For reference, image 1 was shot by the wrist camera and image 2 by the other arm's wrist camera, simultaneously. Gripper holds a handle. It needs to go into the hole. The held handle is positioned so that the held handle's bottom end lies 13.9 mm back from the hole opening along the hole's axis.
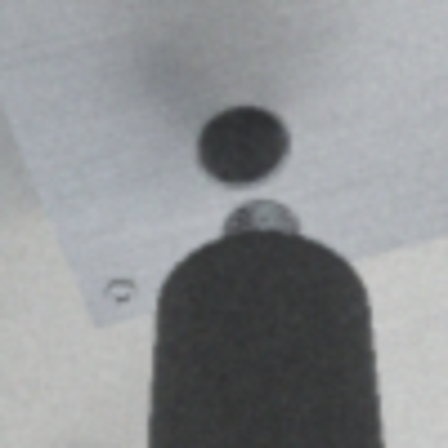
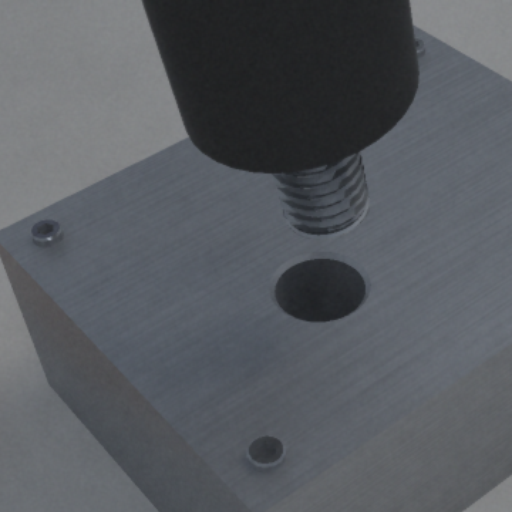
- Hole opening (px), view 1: [243, 149]
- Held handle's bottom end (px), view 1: [261, 230]
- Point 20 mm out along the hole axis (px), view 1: [270, 240]
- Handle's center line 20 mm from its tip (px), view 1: [263, 339]
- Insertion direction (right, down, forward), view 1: [-0.17, -0.70, 0.69]
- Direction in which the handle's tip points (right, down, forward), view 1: [-0.01, -0.71, 0.70]
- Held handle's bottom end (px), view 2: [327, 210]
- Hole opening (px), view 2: [319, 285]
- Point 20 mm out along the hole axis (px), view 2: [312, 151]
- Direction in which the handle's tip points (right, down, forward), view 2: [0.18, 0.55, 0.81]
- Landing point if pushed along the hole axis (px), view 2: [331, 300]
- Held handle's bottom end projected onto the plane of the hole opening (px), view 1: [243, 169]

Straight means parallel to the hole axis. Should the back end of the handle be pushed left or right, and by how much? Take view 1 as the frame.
Right, 9°

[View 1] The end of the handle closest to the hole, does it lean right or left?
It leans right.

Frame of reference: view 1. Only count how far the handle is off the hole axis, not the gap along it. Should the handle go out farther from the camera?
No

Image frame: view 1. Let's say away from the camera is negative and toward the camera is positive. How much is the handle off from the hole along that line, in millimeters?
-2.9 mm
